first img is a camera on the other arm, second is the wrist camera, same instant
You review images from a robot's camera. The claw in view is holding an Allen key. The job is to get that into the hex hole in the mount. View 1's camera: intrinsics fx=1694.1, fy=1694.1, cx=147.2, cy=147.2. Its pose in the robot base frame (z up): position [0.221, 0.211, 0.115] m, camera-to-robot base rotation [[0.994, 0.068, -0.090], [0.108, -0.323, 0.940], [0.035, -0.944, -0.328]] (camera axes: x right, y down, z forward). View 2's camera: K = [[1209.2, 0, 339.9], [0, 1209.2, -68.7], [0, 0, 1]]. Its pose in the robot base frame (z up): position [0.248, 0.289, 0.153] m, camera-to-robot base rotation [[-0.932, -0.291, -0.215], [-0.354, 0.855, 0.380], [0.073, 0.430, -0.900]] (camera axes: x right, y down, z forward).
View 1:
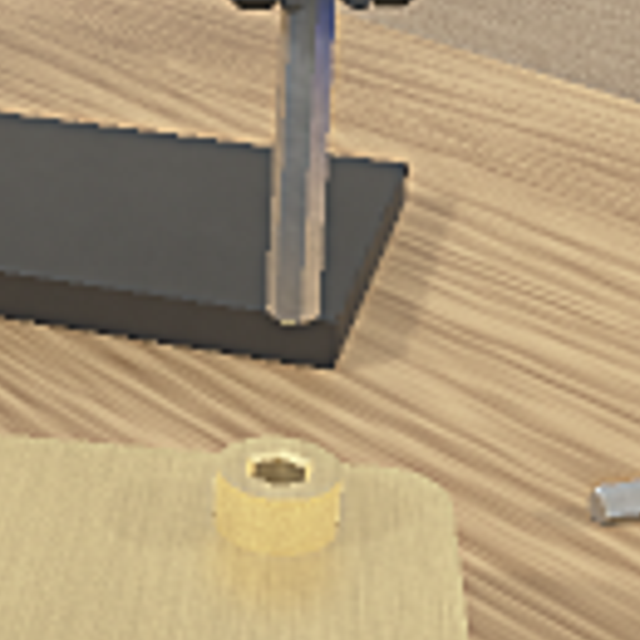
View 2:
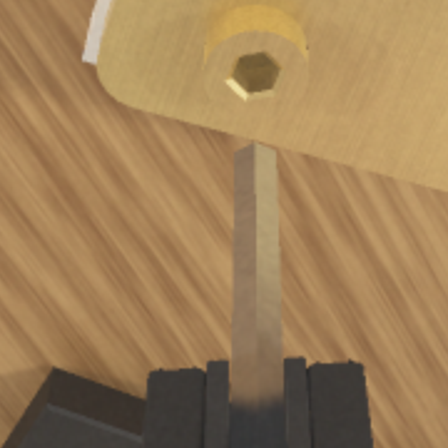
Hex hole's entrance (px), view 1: [279, 467]
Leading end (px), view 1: [292, 315]
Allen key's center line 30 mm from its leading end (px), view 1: [307, 12]
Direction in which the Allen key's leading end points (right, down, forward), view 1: [-0.02, 0.96, 0.26]
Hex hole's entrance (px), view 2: [256, 76]
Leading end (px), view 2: [255, 159]
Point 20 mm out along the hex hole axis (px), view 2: [258, 178]
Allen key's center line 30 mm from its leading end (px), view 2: [257, 387]
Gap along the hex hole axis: 16.8 mm
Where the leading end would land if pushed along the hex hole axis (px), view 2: [254, 74]
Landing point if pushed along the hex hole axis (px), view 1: [282, 468]
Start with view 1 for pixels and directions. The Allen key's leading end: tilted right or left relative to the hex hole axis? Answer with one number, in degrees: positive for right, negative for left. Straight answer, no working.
1
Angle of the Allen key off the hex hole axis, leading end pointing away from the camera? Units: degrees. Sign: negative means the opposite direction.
-4
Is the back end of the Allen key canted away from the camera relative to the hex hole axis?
Yes
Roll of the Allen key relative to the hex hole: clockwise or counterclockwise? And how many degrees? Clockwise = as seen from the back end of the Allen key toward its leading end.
Counterclockwise, 20°
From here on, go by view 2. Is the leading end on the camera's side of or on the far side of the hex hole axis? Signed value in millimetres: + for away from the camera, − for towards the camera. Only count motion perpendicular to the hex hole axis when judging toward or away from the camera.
-0.2
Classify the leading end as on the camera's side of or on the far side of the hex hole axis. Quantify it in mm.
Camera's side, 0.2 mm
